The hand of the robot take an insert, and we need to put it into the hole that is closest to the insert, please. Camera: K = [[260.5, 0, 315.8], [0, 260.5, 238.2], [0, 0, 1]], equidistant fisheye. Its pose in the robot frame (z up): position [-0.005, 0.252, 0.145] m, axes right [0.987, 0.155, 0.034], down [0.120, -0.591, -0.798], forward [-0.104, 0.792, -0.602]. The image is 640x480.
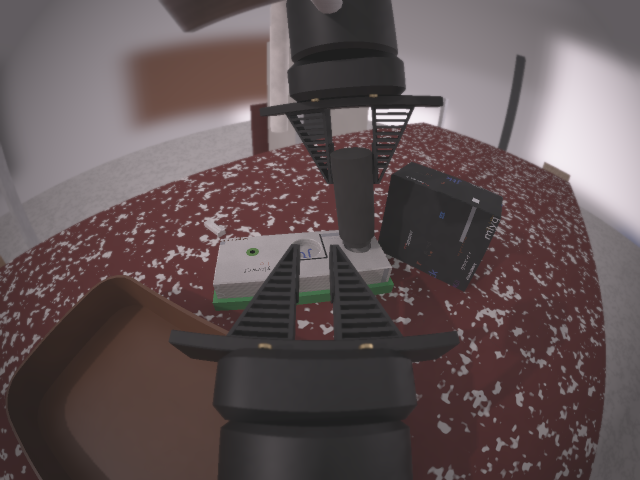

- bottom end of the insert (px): (357, 240)
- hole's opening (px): (357, 243)
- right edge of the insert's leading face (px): (370, 240)
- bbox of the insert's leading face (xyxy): [343, 232, 370, 248]
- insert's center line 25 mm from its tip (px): (355, 211)
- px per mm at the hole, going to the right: 1.3
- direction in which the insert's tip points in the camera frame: [0.14, 0.81, 0.57]
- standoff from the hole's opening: 3.5 mm
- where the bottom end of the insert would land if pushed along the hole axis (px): (356, 244)
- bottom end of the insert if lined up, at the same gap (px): (357, 239)

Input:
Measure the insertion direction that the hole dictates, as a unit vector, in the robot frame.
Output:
[0.00, 0.00, -1.00]

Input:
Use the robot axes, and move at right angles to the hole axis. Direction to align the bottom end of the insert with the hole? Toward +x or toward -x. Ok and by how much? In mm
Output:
0.4 mm +x

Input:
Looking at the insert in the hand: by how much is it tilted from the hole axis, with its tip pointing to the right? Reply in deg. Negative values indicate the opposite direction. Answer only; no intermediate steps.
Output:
10

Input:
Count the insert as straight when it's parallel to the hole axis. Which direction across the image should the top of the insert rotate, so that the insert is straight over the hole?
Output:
Right

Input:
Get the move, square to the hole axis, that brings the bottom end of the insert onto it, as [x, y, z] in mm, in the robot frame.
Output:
[0.4, 0.9, 0.0]
